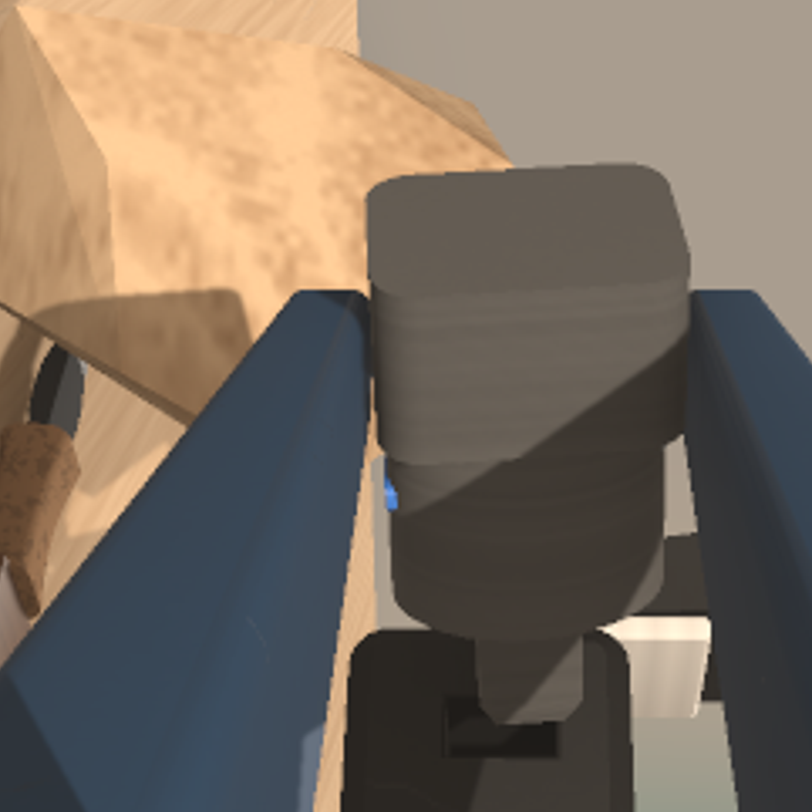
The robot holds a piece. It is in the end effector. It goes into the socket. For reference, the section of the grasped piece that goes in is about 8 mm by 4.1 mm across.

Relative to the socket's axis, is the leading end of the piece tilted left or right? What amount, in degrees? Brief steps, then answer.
Leading end at (529, 709)
30 mm back along its center line: (525, 399)
If it were straight, that would be at (532, 531)
The difference has a component of 5.4 px left
At about 14.21 px/mm, that's 5.4 / 14.21 = 0.4 mm
Its back end leans asin(0.4 / 30) = 1° that way, so its leading end points right
So: Right, 1°
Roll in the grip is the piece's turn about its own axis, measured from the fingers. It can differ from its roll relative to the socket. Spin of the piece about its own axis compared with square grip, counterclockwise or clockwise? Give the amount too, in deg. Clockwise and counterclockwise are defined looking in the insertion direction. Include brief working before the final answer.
Across its leading end, its midline runs from (496, 712) to (563, 707)
Square in the fingers, that would run from (496, 710) to (563, 709)
So it's rolled about 5° counterclockwise
So: Counterclockwise, 5°
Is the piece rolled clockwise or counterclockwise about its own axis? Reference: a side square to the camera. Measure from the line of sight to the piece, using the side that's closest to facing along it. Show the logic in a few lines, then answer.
Across its leading end, its midline runs from (496, 712) to (563, 707)
Square to the camera, that would run from (496, 710) to (563, 709)
So it's rolled about 5° counterclockwise
So: Counterclockwise
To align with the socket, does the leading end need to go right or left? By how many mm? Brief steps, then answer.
Leading end at (529, 709), socket at (501, 724)
Gap along the axis ≈ 0.9 mm
Pushed straight in, it lands at (529, 714)
Its miss has a component of 28.4 px right
Scale that way ≈ 12.66 px/mm
Offset = 28.4 / 12.66 = 2.2 mm
So: Left, 2.2 mm
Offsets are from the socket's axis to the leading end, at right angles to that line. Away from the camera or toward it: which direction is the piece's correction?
Toward the camera.
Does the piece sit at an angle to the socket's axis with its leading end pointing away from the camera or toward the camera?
Toward
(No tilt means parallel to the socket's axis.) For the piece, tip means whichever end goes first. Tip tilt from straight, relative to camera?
23° toward the camera.
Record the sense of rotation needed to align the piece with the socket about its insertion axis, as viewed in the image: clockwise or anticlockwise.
clockwise
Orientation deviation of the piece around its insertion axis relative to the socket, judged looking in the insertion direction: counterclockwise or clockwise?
counterclockwise
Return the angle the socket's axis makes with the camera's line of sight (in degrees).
22°
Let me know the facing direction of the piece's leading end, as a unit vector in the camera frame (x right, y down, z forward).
[0.01, 0.90, 0.43]
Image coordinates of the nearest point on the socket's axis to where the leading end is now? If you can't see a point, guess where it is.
(501, 719)
